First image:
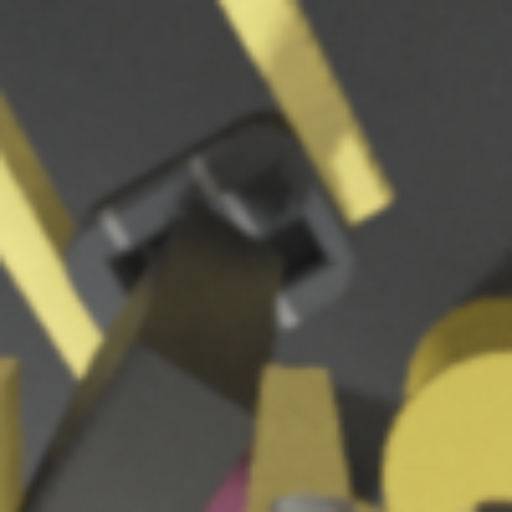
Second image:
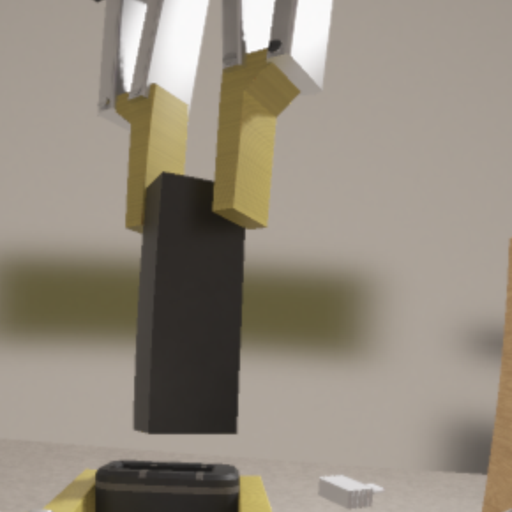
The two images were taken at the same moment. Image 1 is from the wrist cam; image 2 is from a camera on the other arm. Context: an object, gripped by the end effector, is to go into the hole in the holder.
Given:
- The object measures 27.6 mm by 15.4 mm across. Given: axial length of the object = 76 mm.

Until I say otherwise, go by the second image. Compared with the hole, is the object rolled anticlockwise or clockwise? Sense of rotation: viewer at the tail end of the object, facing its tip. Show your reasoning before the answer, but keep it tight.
Across its tip, its midline runs from (140, 431) to (225, 432)
Matched to the hole, that would run from (138, 430) to (230, 433)
So it's rolled about 26° anticlockwise
Answer: Anticlockwise
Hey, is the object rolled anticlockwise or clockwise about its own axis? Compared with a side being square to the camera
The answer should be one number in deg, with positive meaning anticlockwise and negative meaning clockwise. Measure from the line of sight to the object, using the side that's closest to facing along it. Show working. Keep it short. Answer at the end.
Across its tip, its midline runs from (140, 431) to (225, 432)
Square to the camera, that would run from (138, 430) to (230, 433)
So it's rolled about 22° anticlockwise
Answer: +22
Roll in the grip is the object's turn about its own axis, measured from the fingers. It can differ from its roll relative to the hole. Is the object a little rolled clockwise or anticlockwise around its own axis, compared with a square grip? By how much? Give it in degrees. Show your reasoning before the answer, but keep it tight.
Across its tip, its midline runs from (140, 431) to (225, 432)
Square in the fingers, that would run from (155, 433) to (210, 430)
So it's rolled about 32° clockwise
Answer: 32° clockwise
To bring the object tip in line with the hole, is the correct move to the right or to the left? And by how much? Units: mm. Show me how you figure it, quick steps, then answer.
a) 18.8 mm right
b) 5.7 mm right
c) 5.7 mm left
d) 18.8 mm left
Tip at (184, 432), hole at (164, 466)
Gap along the axis ≈ 10.4 mm
Pushed straight in, it lands at (183, 466)
Its miss has a component of 18.9 px to the right
Scale that way ≈ 3.33 px/mm
Offset = 18.9 / 3.33 = 5.7 mm
Answer: c
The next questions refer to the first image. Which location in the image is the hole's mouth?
(220, 260)
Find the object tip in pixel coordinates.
(187, 303)
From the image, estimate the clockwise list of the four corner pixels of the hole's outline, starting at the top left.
(111, 260), (275, 167), (329, 260), (167, 351)
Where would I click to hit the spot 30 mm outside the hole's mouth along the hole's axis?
(206, 310)
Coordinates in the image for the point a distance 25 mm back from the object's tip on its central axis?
(172, 350)
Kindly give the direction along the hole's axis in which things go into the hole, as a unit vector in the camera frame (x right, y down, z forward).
[-0.02, -0.22, 0.98]
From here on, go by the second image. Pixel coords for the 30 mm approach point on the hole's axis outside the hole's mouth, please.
(167, 365)
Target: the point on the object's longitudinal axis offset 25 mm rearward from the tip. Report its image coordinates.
(187, 348)
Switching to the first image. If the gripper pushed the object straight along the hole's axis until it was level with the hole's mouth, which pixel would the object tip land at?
(193, 286)
